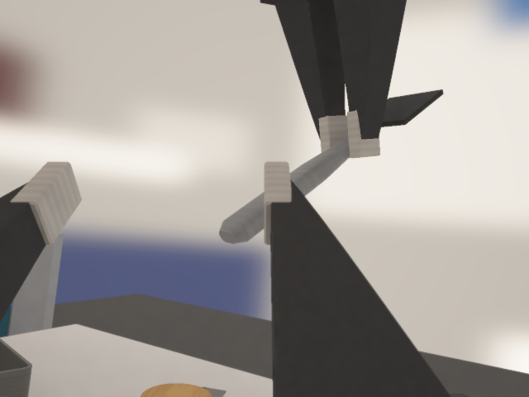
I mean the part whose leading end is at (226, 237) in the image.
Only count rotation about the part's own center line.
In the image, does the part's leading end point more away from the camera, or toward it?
toward
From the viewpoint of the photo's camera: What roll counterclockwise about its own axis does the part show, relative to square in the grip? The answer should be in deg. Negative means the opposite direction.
-4
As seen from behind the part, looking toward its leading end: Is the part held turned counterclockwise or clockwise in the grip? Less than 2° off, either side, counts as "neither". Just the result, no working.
counterclockwise
